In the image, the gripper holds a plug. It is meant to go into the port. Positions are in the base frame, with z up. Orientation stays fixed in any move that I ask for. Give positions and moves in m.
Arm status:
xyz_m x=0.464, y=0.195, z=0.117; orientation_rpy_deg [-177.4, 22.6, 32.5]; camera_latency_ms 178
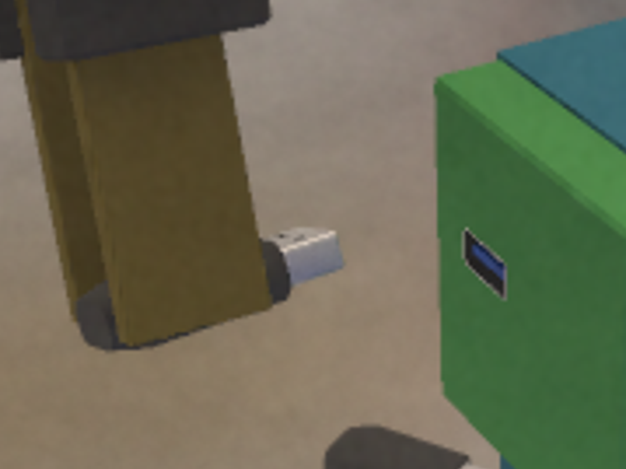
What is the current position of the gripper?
x=0.464, y=0.195, z=0.117
